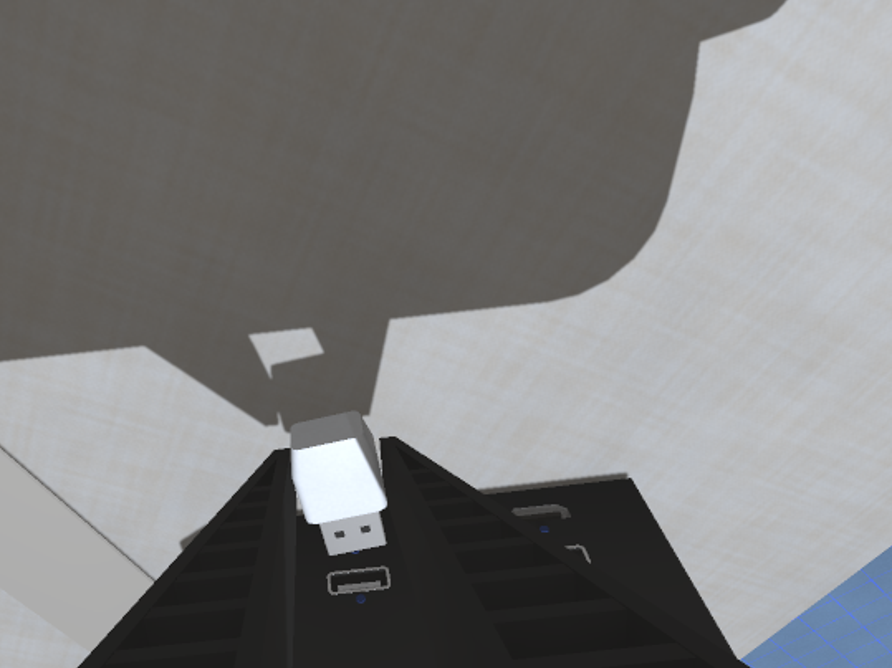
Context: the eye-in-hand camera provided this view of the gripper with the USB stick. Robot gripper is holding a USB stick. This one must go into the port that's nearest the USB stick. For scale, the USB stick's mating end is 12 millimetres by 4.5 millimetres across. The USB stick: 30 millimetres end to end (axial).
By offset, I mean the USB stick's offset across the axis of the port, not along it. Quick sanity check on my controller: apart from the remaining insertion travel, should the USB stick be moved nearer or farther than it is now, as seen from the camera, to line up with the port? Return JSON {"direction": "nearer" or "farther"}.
{"direction": "farther"}

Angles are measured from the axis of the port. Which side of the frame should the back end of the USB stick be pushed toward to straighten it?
Right
